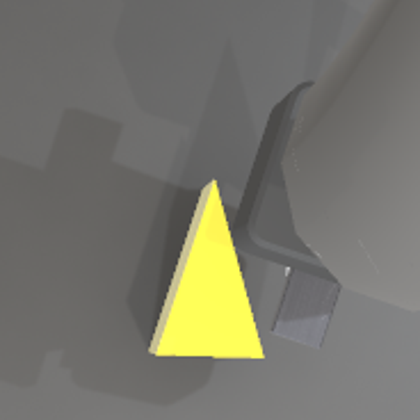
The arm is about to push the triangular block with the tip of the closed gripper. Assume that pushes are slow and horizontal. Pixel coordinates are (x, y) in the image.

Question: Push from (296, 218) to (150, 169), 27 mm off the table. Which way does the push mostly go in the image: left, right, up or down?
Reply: left

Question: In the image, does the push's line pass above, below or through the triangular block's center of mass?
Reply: Above it

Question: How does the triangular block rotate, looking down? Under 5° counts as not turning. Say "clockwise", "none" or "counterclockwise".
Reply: counterclockwise
